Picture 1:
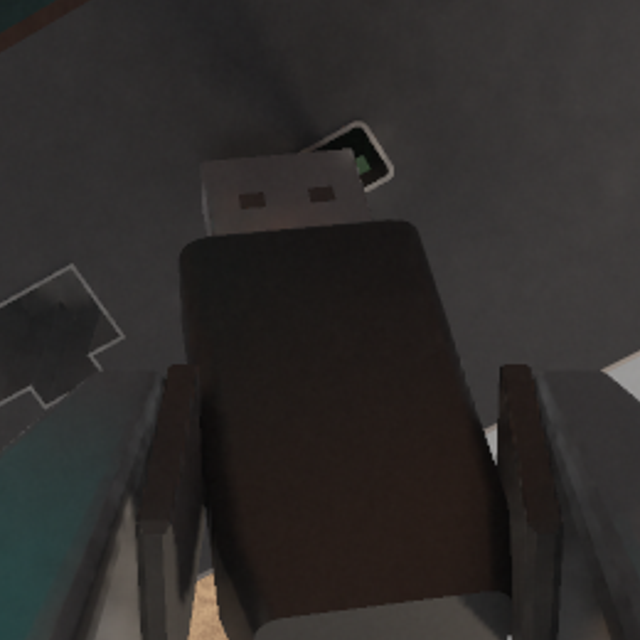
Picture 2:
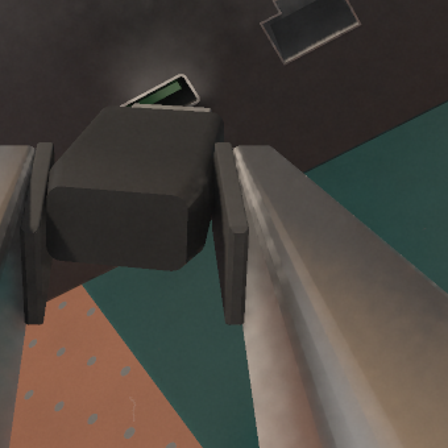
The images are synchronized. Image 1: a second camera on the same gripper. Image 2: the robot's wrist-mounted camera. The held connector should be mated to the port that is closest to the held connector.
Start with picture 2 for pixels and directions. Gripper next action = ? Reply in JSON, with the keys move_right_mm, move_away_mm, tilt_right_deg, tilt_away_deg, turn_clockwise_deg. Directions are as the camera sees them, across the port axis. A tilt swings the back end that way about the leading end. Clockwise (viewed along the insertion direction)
{"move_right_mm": -2.4, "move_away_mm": -1.6, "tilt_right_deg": 9, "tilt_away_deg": 15, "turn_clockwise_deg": -31}

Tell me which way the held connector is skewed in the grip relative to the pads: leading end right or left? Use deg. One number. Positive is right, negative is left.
10
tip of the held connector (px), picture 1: (277, 176)
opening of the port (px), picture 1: (309, 185)
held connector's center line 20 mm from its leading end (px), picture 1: (316, 350)
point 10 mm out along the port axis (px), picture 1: (306, 239)
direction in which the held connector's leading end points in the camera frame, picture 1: [-0.17, -0.54, 0.82]
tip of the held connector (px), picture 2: (171, 119)
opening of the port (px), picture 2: (155, 106)
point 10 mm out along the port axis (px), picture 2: (156, 139)
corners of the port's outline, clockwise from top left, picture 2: (112, 112), (182, 75), (198, 100), (128, 136)
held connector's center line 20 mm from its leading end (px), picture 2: (152, 158)
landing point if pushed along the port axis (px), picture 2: (171, 114)
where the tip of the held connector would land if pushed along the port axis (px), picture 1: (277, 168)
